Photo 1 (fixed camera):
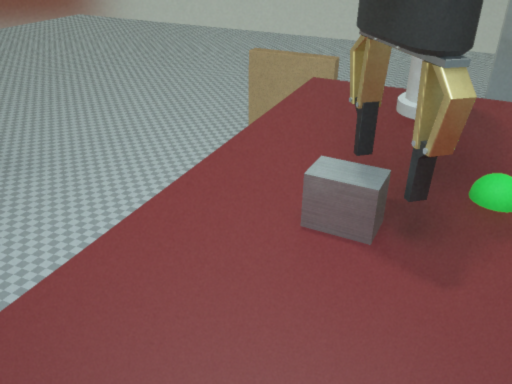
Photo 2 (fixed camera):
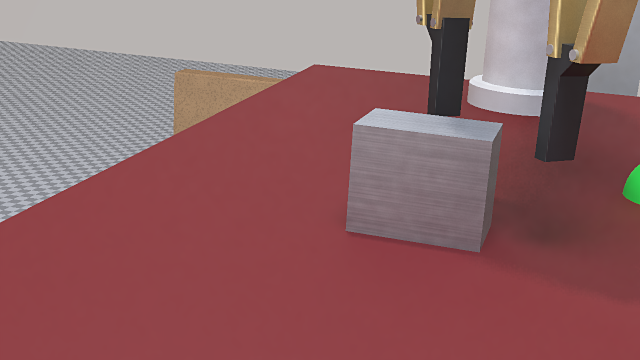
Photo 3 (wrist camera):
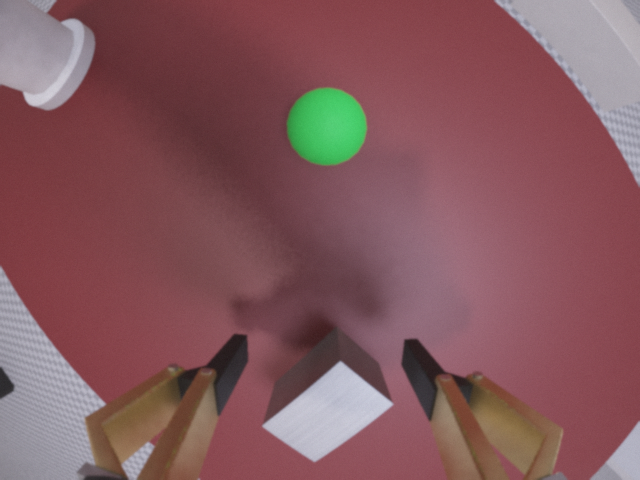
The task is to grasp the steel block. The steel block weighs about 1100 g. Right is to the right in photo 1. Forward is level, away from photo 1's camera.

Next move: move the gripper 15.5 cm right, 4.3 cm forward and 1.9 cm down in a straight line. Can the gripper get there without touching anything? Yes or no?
Yes
